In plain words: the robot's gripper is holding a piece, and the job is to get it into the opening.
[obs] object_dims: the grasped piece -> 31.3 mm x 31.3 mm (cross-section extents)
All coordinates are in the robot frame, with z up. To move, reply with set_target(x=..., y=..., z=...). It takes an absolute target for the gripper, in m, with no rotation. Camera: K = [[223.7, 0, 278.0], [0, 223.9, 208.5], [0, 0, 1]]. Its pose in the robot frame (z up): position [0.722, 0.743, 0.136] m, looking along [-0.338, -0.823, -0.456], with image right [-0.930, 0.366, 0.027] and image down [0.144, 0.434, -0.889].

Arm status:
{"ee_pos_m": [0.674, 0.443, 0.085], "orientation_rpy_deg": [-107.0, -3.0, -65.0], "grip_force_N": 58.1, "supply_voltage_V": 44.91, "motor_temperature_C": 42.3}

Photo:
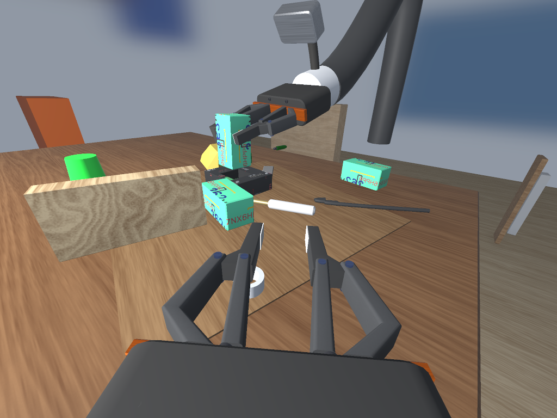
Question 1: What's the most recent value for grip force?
58.1 N

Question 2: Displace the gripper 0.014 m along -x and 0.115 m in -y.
set_target(x=0.660, y=0.328, z=0.085)
